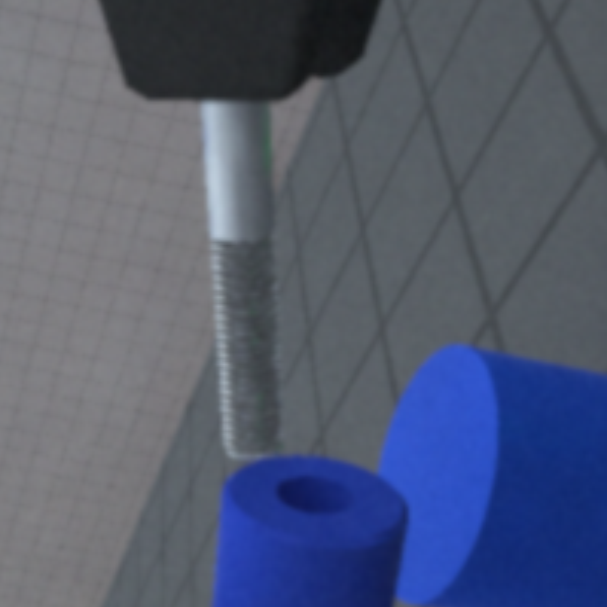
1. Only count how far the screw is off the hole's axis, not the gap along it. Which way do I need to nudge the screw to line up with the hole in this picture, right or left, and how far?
Right, 4 mm
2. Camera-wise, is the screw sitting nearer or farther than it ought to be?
farther
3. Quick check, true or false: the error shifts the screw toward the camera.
False
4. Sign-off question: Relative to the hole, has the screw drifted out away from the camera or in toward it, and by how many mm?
Out away from the camera, 3 mm
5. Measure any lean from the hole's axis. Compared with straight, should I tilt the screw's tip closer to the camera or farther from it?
Closer to the camera.
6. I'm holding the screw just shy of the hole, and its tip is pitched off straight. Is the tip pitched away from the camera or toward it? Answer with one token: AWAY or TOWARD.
AWAY
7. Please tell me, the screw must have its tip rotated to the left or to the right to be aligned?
To the left.
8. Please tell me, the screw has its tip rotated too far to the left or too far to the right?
Too far to the right.
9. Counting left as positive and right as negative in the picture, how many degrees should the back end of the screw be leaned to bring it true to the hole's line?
-7°
